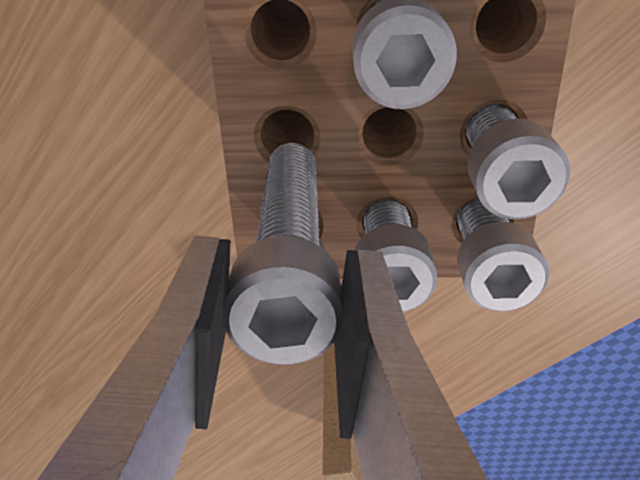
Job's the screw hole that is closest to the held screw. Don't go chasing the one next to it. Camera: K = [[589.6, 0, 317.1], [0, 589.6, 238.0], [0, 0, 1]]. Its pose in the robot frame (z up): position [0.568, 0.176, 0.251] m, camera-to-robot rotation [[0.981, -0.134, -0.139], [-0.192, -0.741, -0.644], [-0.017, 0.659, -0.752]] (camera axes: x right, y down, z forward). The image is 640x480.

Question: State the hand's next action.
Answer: Swing the held screw's rear end 3 deg to the far side, pivoting on its tip. Shift the held screw 3.0 mm left and 8.0 mm to the near side. Then guide it straight in.
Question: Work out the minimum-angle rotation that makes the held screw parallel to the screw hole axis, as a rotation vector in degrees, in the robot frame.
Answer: [2, -3, 0]
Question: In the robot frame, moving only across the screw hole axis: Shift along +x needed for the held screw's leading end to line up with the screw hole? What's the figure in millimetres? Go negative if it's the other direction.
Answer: 0.0
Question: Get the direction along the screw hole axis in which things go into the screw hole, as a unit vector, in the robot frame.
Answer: [-0.02, -0.16, -0.99]
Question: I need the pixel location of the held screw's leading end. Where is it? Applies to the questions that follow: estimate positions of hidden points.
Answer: (292, 164)
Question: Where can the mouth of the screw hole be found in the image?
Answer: (287, 137)
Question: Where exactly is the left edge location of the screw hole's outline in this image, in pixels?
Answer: (260, 133)
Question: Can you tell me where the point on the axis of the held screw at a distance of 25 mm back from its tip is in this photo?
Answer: (290, 198)
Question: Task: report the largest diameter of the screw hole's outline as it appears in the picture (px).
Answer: 55 px
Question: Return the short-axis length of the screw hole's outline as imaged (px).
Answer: 51 px
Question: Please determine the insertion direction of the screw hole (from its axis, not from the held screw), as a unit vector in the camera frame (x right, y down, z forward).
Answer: [0.02, -0.53, 0.85]
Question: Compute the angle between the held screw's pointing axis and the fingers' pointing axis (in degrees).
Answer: 0 deg
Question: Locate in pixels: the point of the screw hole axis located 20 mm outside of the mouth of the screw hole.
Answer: (282, 163)
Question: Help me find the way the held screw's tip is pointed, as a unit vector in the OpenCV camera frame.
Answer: [-0.01, -0.49, 0.87]
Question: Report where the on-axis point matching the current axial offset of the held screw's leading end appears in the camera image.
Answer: (286, 140)
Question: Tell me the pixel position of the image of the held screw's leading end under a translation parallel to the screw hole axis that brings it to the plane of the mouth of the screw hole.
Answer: (292, 161)
